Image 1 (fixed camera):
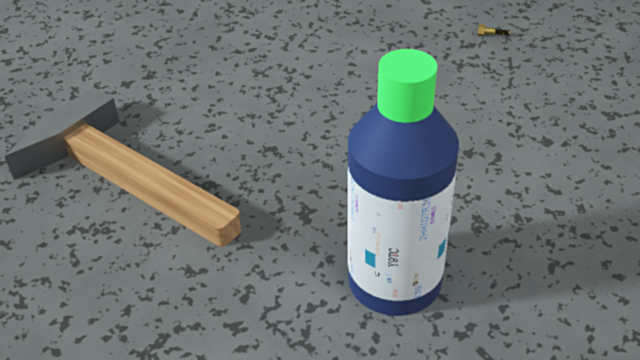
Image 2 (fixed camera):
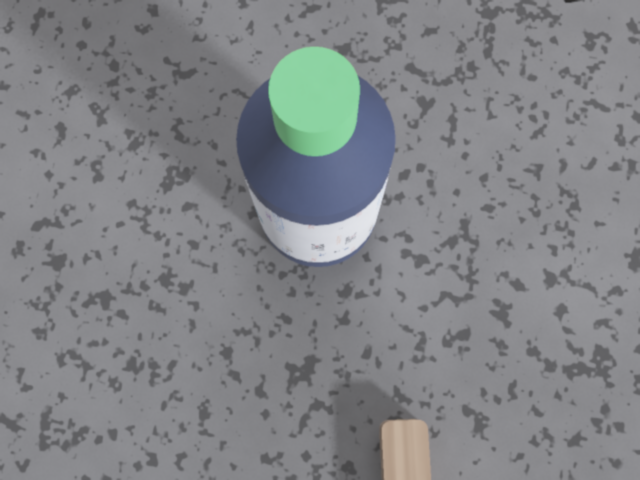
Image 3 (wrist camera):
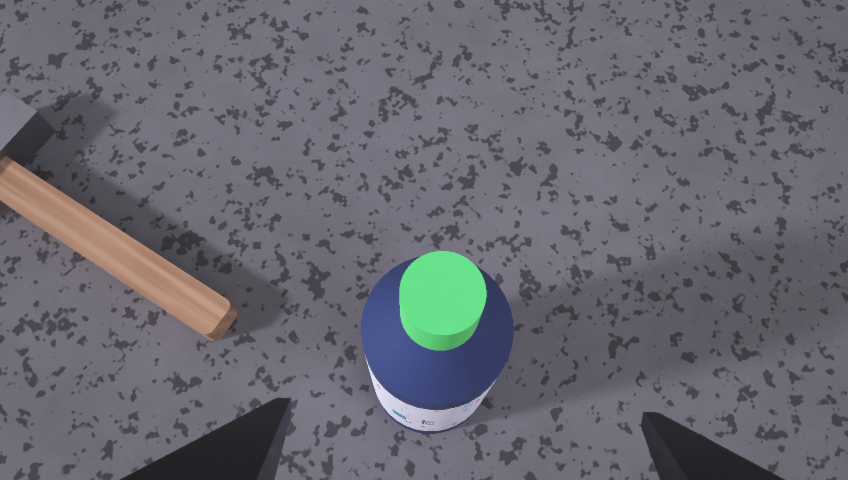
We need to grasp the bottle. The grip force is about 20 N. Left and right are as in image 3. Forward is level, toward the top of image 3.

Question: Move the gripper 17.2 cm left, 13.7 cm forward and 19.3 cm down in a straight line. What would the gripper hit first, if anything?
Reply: Nothing
